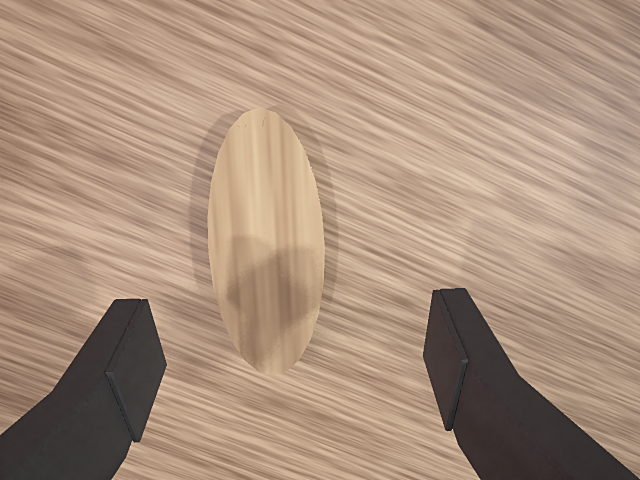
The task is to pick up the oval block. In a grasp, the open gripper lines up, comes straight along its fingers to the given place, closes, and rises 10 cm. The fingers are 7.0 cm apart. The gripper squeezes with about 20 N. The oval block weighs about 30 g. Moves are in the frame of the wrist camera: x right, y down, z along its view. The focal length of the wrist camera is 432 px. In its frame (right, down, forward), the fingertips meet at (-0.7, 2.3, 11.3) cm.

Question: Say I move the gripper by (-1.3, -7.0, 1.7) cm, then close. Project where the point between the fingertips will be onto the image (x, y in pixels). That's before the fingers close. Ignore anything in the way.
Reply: (254, 84)

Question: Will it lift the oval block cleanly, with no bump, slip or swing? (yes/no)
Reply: no
